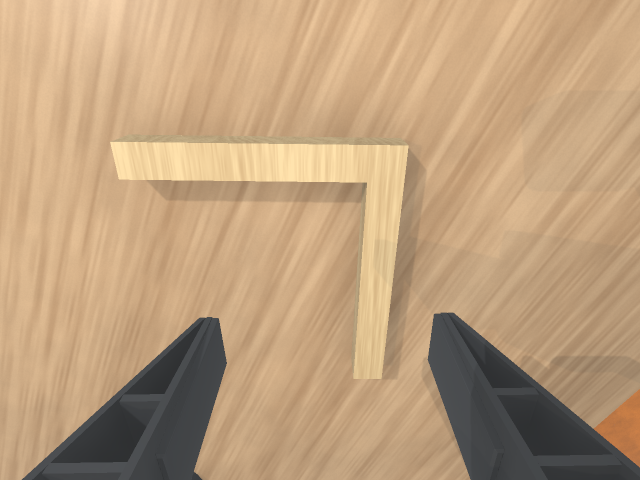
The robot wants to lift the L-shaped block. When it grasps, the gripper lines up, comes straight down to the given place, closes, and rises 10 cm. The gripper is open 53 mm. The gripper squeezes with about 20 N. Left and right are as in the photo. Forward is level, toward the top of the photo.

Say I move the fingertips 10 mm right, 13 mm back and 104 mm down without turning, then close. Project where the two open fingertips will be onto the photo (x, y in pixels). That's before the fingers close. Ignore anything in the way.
(292, 224) and (393, 222)

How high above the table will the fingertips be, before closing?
10 mm

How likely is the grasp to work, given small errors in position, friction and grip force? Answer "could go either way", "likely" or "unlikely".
could go either way

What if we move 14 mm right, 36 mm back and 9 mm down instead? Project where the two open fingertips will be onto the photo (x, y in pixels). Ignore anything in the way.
(286, 408) and (451, 405)

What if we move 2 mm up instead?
(221, 346) and (432, 342)
